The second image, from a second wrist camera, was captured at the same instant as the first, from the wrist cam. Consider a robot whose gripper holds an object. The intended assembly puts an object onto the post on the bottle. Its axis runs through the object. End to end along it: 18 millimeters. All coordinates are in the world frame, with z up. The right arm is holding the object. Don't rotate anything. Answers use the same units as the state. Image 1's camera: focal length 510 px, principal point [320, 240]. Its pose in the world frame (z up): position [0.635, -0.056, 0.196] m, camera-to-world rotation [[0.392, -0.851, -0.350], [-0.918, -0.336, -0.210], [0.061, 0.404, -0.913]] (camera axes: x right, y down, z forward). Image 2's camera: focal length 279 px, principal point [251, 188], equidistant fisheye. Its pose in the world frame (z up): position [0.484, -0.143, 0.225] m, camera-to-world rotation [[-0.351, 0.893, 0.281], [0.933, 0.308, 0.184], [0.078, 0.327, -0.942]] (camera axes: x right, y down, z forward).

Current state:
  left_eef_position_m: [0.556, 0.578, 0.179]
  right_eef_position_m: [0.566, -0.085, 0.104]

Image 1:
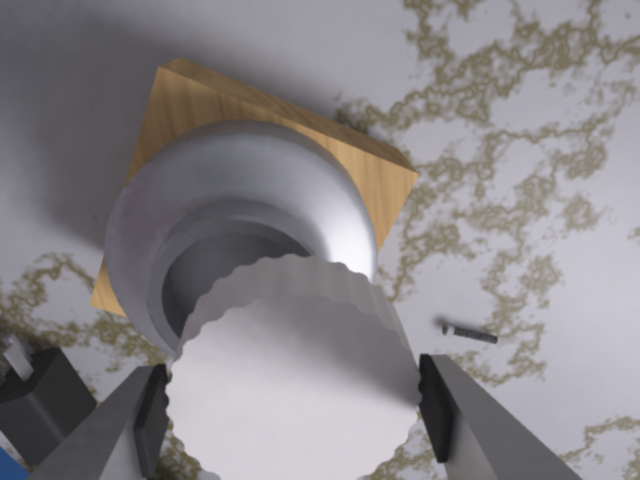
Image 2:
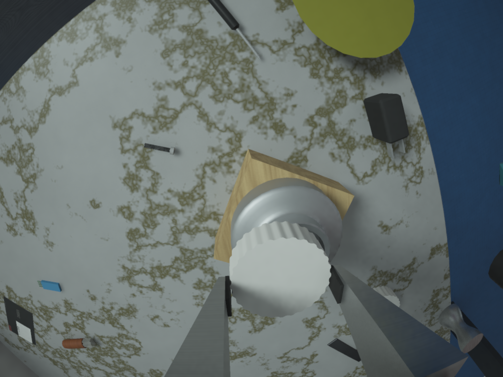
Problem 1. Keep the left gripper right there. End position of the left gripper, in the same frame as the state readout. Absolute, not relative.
[0.556, 0.578, 0.179]

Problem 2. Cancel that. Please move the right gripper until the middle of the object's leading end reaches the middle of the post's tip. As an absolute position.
[0.566, -0.069, 0.089]
